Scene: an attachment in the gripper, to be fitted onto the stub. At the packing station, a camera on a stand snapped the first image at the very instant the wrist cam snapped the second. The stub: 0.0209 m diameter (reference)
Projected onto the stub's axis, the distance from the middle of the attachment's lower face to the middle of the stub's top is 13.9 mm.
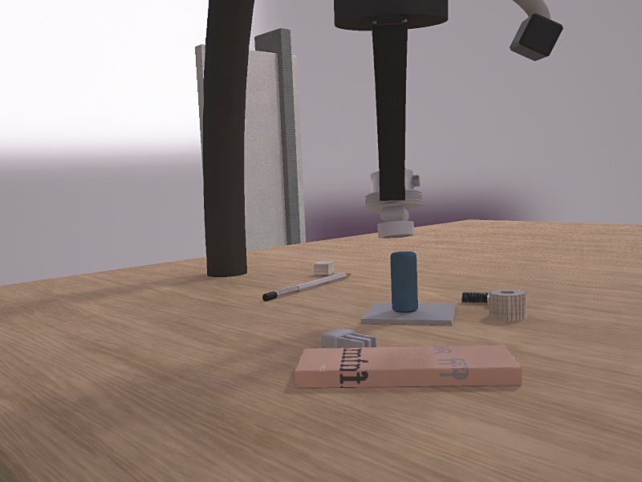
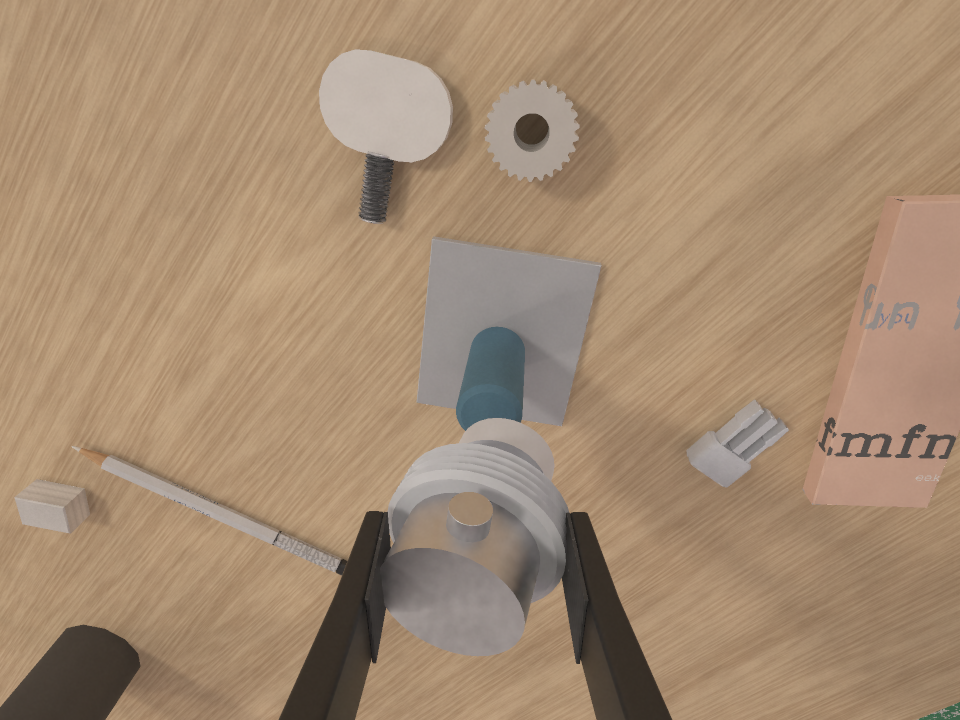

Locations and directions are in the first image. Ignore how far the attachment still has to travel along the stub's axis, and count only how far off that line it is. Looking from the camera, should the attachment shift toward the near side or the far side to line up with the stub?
Far side

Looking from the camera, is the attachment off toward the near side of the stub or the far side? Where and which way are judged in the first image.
Near side

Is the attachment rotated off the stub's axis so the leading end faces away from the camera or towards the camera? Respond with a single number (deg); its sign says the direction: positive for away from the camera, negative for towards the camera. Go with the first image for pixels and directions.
-11.3

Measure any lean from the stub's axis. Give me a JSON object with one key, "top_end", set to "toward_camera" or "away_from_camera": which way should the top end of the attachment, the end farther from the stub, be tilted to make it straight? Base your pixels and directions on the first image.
{"top_end": "toward_camera"}

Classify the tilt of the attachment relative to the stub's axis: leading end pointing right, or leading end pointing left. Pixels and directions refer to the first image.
Right

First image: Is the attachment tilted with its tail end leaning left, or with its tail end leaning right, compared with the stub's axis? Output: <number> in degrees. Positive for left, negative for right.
+2.4
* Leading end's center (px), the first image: (396, 236)
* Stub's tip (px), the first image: (403, 252)
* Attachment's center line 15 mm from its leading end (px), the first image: (394, 217)
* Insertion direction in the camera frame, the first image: [0.04, 0.99, 0.10]
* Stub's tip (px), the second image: (488, 416)
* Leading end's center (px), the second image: (506, 458)
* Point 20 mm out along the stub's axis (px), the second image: (482, 455)
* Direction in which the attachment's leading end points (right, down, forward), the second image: [0.28, -0.48, 0.83]
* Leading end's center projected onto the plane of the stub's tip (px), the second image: (508, 430)
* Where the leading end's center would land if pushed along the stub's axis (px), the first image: (396, 253)

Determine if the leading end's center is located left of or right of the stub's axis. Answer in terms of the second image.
Right

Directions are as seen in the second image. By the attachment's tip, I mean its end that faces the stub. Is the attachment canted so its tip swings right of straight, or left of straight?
Right

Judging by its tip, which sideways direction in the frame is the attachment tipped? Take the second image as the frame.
Right
